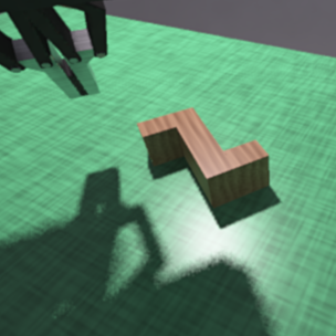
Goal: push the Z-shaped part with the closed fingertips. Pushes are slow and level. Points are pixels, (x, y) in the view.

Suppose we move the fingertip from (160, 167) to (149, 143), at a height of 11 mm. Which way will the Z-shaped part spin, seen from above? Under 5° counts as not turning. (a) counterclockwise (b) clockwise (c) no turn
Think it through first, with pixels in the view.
In the view, it goes mostly up.
The center of mass is at (202, 153). Projected to the push's height, it's at (203, 157).
The push's line passes left of the center of mass.
Pushing up, left of the center of mass, turns it clockwise.
Answer: b
